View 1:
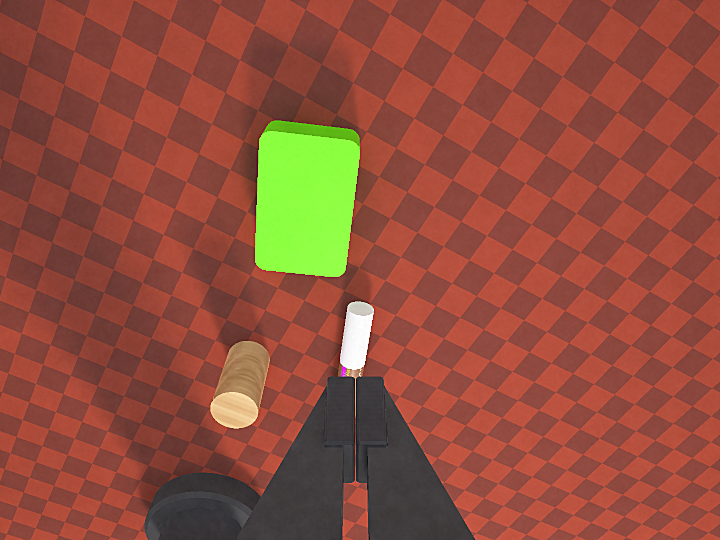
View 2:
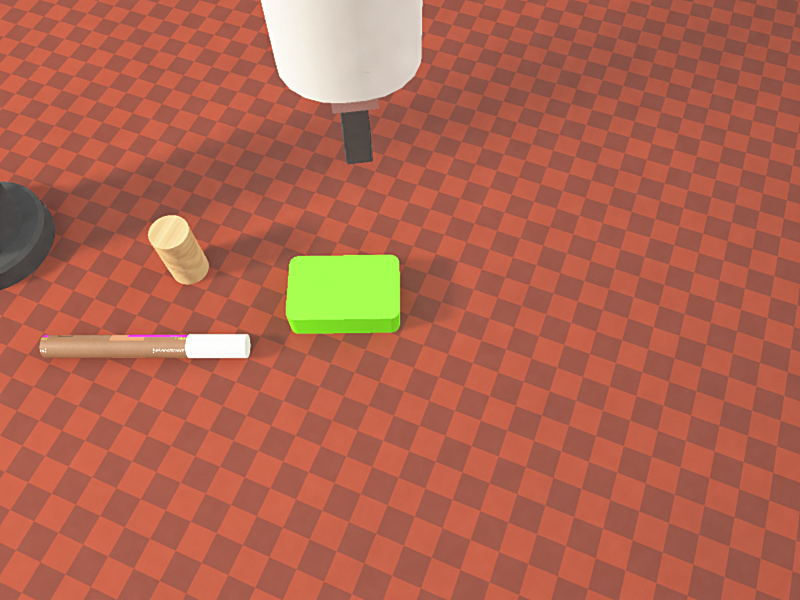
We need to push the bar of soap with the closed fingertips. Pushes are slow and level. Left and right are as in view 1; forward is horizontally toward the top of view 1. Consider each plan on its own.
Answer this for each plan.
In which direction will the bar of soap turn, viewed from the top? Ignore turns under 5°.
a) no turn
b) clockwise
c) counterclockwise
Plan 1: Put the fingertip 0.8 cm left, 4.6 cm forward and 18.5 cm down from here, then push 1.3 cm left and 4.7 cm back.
a
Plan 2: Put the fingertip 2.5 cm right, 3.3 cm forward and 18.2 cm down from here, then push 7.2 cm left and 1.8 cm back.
c
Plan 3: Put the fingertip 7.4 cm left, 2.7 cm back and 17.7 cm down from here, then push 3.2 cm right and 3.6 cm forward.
b
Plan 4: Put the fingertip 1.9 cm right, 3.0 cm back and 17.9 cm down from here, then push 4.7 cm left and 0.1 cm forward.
b
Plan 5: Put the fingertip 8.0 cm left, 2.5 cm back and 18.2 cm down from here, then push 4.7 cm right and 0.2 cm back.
c
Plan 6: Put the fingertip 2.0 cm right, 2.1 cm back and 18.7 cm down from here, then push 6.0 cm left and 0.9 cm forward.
c
